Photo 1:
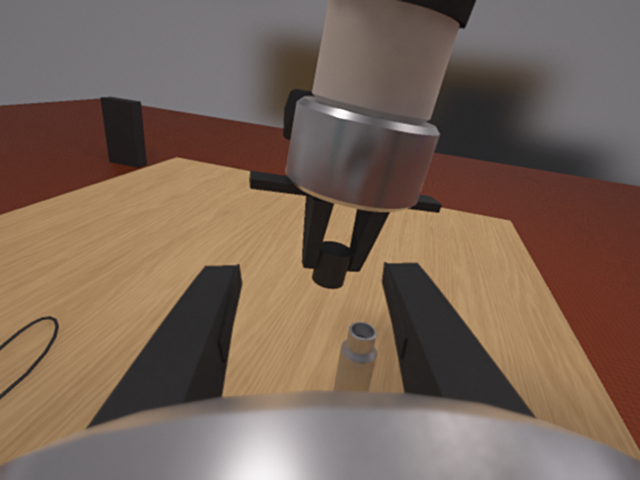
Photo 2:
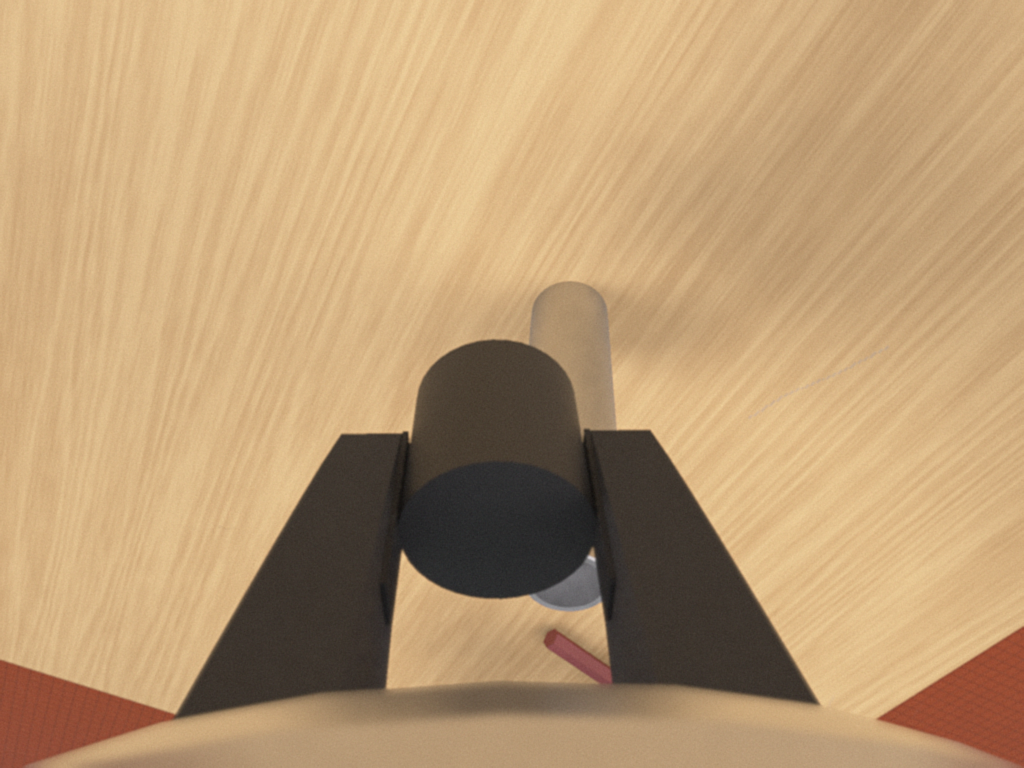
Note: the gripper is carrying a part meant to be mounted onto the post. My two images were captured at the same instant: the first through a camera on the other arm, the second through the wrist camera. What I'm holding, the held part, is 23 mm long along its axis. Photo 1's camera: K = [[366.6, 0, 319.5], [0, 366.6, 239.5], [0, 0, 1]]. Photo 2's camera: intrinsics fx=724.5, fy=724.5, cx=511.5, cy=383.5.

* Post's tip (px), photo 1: (363, 330)
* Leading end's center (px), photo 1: (327, 280)
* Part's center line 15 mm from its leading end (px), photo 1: (332, 259)
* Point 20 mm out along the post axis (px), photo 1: (369, 300)
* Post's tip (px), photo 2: (567, 583)
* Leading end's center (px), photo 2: (496, 405)
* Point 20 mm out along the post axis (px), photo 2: (566, 692)
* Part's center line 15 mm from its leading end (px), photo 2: (497, 484)
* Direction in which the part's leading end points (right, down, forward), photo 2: [-0.03, -0.58, 0.82]
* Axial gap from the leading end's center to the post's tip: 6 mm
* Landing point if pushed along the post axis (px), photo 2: (499, 379)
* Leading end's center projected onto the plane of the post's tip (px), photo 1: (326, 288)

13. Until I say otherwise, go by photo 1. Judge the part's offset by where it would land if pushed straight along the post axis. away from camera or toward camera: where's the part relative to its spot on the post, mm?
away from camera, 35 mm

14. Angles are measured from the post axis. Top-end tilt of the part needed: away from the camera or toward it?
The top end needs tilting 2° toward the camera.

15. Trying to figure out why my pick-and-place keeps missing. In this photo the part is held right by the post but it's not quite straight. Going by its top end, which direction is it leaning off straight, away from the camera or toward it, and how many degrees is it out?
Away from the camera, 2°

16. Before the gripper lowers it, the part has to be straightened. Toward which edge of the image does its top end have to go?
Left

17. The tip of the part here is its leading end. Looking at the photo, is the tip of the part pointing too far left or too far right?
It's pointing too far left.

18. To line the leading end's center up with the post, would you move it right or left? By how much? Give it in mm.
25 mm right

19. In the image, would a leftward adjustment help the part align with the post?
No

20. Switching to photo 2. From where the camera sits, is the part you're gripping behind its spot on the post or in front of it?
In front

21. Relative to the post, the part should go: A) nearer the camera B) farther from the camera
B
